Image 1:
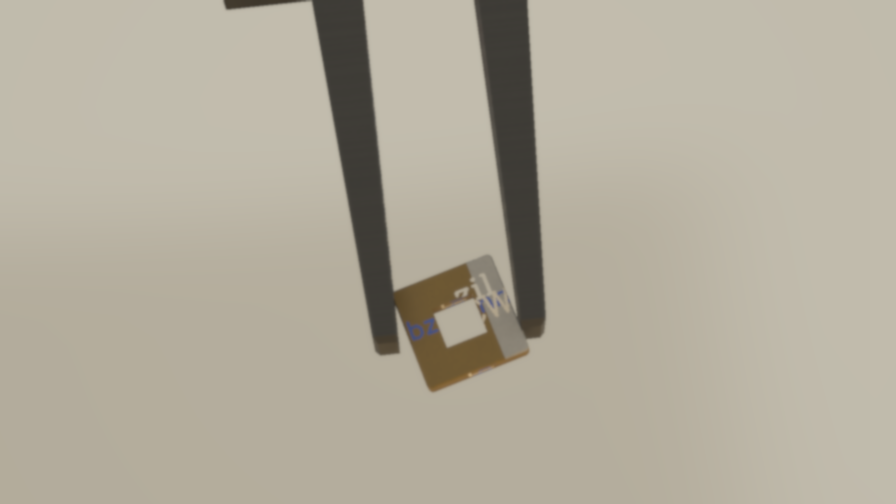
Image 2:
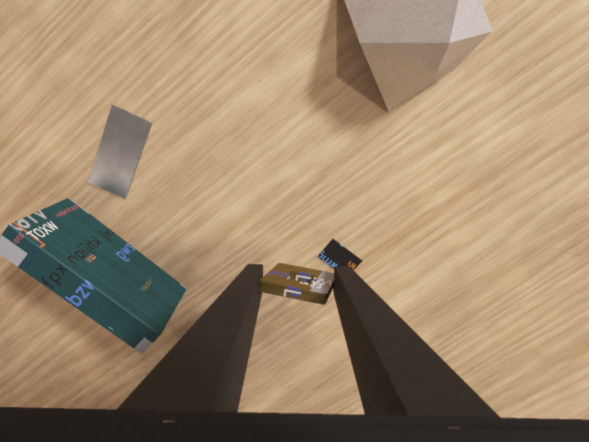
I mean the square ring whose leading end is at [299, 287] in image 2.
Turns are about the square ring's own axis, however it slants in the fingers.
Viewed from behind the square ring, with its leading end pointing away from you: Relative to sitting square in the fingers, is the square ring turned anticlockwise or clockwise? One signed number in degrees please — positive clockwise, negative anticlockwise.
15

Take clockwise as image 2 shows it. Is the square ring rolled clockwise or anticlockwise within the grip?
Clockwise

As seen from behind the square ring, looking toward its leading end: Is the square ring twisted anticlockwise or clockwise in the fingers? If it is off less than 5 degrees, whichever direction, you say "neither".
Clockwise
